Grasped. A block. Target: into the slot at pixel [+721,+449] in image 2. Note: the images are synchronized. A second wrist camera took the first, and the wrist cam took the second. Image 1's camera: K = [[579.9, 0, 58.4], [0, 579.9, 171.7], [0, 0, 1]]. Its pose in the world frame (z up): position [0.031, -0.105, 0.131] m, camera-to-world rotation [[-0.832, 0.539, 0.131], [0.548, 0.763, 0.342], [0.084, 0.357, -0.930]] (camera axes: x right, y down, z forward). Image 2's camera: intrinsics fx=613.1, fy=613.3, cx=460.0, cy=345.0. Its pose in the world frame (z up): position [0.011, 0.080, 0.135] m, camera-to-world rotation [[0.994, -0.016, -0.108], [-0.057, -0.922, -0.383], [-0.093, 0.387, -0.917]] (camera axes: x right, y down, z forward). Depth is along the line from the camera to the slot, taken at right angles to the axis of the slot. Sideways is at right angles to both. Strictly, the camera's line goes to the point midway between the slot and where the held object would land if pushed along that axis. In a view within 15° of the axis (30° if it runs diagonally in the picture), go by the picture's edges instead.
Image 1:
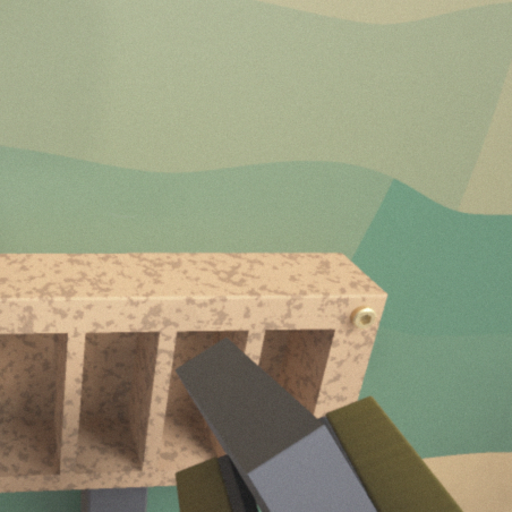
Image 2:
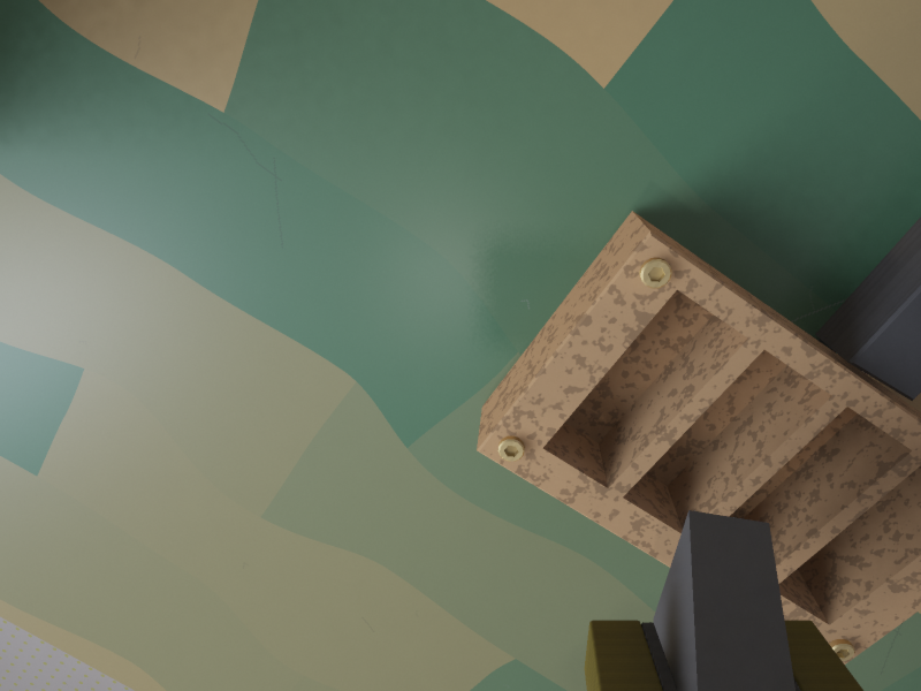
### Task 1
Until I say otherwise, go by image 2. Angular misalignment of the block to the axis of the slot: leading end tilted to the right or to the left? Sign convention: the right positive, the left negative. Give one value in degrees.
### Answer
+16
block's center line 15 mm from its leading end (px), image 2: (709, 659)
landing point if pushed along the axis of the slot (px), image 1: (209, 355)
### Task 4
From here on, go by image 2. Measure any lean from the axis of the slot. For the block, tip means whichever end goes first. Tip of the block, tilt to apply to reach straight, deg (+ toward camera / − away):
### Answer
-12°
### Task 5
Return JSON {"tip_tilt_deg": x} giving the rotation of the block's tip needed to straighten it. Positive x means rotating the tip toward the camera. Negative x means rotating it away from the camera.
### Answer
{"tip_tilt_deg": -12}
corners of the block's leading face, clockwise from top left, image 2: (688, 509), (769, 522), (716, 630), (653, 617)
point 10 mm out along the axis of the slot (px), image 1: (214, 435)
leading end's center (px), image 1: (248, 432)
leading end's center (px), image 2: (704, 576)
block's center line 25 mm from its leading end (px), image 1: (308, 506)
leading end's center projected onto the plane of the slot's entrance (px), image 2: (674, 495)
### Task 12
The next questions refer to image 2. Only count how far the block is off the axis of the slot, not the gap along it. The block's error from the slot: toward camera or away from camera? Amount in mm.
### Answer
Away from camera, 7.1 mm.
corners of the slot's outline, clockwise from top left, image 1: (176, 331), (249, 330), (222, 468), (157, 470)
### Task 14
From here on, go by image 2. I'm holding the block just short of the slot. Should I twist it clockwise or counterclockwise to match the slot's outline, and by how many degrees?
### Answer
Clockwise, 33 degrees.
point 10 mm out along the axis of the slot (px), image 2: (737, 477)
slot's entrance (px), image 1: (201, 403)
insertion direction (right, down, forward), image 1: [-0.08, -0.36, 0.93]
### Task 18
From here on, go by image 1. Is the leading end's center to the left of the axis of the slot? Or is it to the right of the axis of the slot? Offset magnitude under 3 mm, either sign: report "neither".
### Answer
right
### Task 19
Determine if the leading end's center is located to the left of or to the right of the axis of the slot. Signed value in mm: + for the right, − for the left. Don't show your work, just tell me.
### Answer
+6.9
